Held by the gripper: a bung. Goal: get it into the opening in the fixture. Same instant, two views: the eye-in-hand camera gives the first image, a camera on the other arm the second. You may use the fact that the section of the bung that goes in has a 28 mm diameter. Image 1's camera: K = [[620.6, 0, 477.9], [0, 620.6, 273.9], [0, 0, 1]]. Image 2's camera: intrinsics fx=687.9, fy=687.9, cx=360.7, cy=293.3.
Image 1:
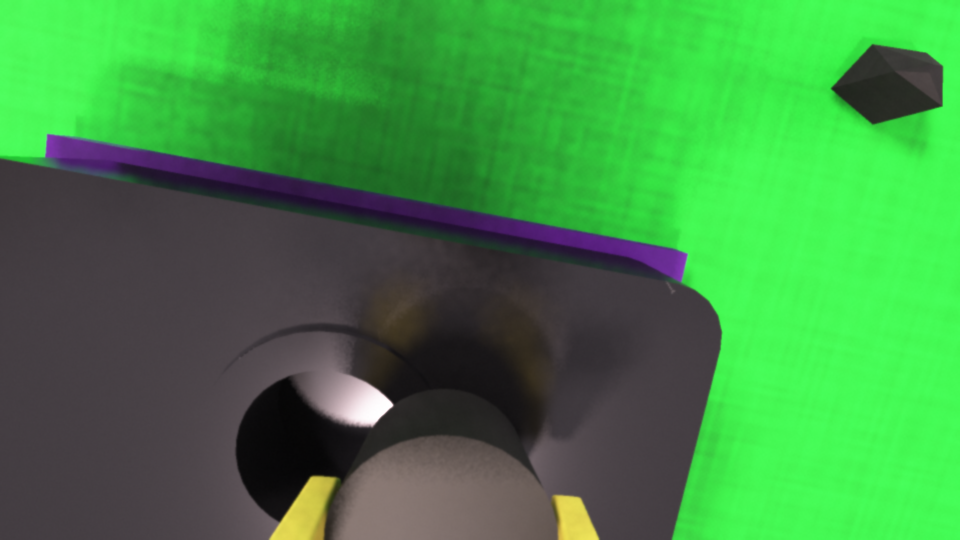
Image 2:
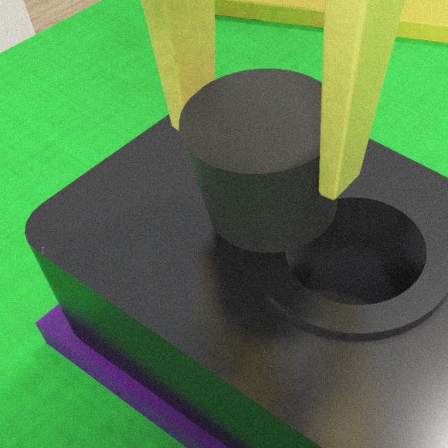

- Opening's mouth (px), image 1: (323, 454)
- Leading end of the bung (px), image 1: (442, 468)
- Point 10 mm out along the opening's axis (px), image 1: (307, 484)
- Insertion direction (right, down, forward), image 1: [-0.01, -0.16, 0.99]
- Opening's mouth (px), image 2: (356, 247)
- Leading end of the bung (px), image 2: (273, 204)
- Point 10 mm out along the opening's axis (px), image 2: (358, 213)
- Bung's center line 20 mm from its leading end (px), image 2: (262, 127)
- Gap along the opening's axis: 2 mm
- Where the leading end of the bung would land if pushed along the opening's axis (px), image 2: (273, 211)
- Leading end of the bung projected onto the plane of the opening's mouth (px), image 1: (443, 461)
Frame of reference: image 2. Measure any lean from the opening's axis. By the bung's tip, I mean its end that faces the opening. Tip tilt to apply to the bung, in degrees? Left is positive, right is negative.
+3°
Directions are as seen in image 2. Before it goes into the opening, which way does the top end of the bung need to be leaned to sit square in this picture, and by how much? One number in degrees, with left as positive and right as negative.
-3°
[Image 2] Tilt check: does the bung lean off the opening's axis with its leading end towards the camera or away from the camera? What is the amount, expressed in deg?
0°
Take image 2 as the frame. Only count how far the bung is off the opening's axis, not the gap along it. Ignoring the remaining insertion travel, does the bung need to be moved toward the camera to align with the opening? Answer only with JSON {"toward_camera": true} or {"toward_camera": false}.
{"toward_camera": true}
